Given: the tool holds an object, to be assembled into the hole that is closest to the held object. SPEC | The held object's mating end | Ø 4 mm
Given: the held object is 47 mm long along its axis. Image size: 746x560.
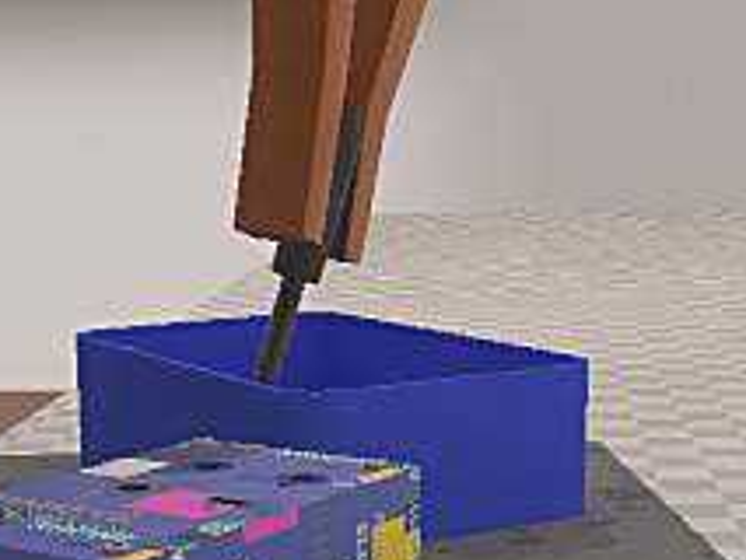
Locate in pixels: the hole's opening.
(301, 479)

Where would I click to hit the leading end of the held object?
(265, 380)

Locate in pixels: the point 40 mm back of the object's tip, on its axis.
(333, 143)

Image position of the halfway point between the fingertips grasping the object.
(299, 247)

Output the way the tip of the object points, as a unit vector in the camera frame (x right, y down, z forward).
[-0.27, 0.91, 0.32]

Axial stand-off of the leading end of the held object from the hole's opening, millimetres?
16.4 mm

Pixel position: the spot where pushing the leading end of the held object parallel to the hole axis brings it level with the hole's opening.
(267, 476)

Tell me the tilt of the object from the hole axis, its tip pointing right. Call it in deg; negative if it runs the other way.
-17

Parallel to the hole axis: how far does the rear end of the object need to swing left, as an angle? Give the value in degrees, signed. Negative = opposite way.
17

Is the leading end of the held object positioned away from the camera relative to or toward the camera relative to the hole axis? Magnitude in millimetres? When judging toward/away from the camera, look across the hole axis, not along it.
Can't tell exactly from this view: probably between 1.0 mm toward and 12.0 mm away. I'd look again from closer, or from another side.
